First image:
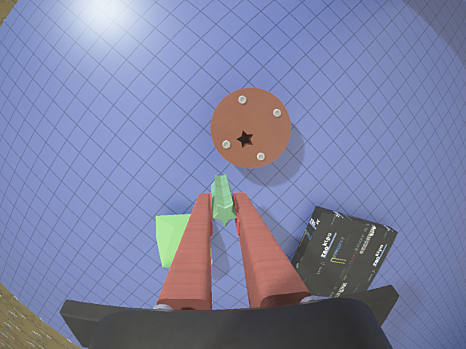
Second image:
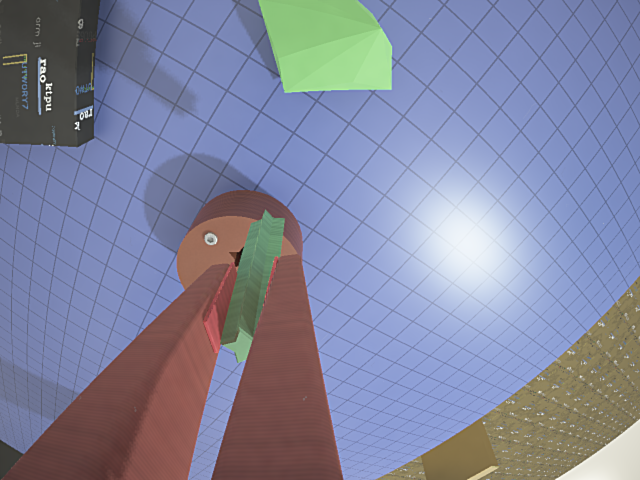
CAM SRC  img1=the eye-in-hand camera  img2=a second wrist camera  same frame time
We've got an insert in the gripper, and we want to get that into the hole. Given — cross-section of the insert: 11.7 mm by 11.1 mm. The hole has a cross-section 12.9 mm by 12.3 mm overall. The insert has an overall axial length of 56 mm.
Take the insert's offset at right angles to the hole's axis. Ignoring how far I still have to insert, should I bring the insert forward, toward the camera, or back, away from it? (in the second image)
I should bring it back.
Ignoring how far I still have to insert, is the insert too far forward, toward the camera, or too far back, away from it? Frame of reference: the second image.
It's too far forward.
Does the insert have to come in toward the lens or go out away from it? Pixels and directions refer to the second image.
out
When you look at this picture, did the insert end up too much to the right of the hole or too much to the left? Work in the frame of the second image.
right
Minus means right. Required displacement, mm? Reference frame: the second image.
6.7 mm
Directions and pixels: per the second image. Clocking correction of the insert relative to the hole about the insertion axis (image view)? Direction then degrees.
CW 20 deg
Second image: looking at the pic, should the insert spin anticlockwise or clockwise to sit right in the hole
clockwise
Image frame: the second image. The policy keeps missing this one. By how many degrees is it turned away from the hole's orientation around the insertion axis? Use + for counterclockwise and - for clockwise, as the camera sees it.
20°
